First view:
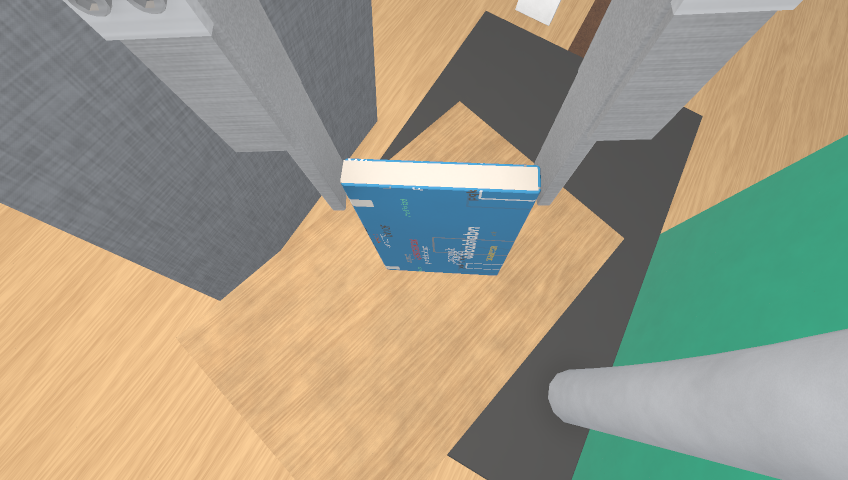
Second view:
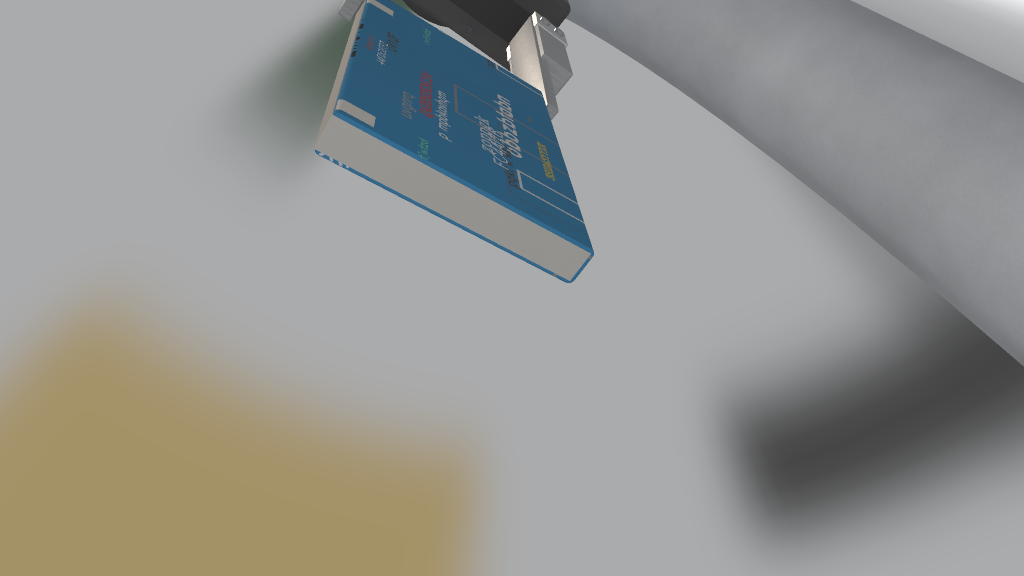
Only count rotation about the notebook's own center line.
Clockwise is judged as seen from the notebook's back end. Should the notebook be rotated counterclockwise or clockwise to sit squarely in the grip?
counterclockwise

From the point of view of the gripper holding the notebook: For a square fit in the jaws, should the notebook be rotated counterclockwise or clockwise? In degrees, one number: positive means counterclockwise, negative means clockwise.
4
